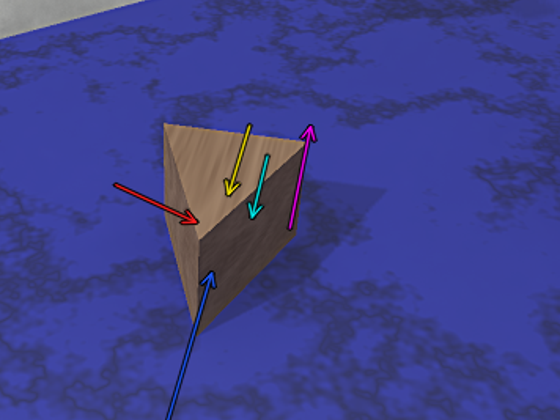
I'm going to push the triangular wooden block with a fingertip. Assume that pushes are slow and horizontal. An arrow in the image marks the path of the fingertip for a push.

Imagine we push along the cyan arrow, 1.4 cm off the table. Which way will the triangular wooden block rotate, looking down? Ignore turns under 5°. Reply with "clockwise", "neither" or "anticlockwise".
clockwise
